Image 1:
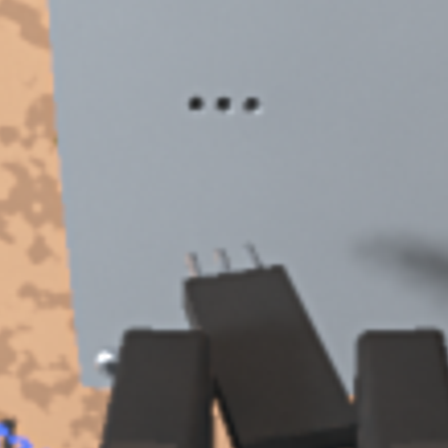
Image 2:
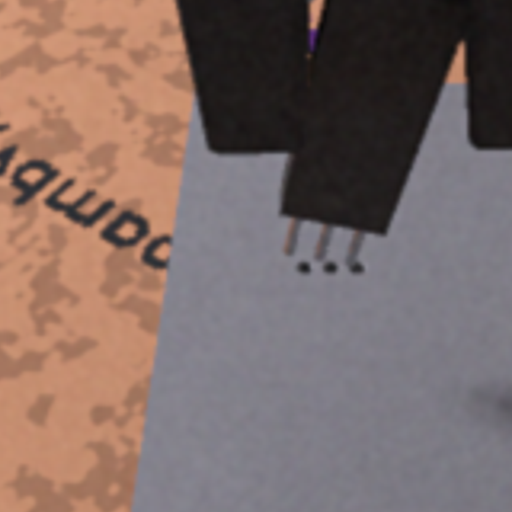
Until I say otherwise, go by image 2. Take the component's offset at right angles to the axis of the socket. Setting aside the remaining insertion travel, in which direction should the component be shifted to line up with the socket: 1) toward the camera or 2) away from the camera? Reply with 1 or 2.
2
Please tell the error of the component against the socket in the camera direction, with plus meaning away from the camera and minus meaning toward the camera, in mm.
-12.5 mm
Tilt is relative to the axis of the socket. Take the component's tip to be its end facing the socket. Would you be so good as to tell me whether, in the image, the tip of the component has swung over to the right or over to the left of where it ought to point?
It has swung 16° over to the left.
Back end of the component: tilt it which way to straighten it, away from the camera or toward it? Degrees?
Away from the camera, 3°
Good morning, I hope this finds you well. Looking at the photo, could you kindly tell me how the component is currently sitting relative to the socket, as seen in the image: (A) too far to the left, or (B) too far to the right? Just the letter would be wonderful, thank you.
A
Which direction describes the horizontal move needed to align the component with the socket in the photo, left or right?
Right
